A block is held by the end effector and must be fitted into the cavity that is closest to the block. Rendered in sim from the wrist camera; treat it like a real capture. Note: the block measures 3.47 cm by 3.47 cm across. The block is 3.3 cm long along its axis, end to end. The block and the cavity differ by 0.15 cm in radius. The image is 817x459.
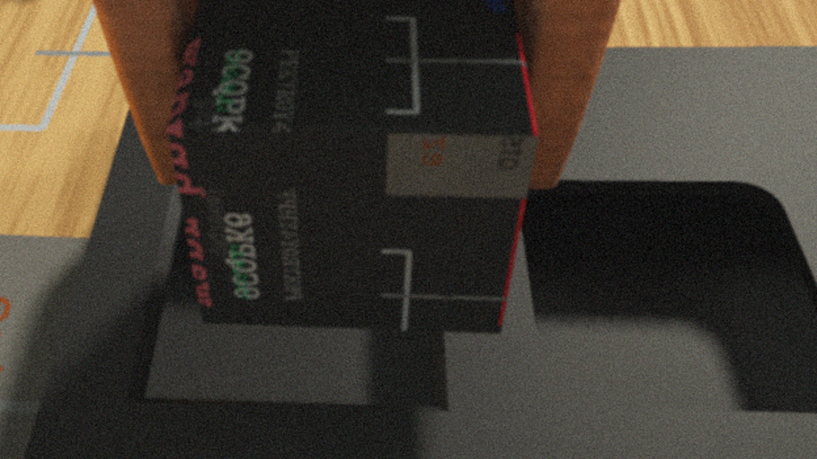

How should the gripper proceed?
Move the block 0.008 m left and 0.001 m away from the camera. Then slide it straight in.
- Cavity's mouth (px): (295, 275)
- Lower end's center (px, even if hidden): (353, 218)
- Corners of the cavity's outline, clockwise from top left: (184, 177), (424, 179), (435, 400), (139, 391)
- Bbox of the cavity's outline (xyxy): [139, 177, 435, 400]
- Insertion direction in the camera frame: [0.06, 0.74, 0.67]
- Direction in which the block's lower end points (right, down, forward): [0.04, 0.74, 0.67]
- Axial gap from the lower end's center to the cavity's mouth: 0.013 m
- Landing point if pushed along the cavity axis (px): (354, 280)
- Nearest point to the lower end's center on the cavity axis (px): (289, 213)
